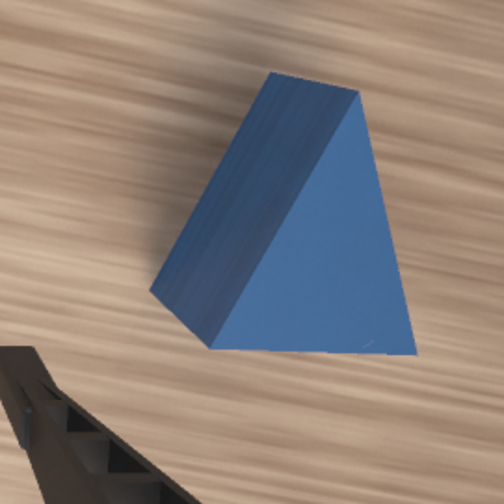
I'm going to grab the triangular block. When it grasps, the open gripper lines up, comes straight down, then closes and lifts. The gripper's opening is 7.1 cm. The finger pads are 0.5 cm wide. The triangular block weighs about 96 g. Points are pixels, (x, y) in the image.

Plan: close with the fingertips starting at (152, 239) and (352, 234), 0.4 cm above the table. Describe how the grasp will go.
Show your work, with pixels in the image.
Way in: clear.
The fingers overlap it by 3.7 cm from their tips.
Width at the pads: 4.9 cm
Once gripped, the pads press on it about 20° from head-on.
Weight: about 96 g
Center of mass: (284, 243), 0.4 cm horizontally from the middle of where it's gripped
The pads can hold that.
Answer: It's held firmly, and lifts cleanly.
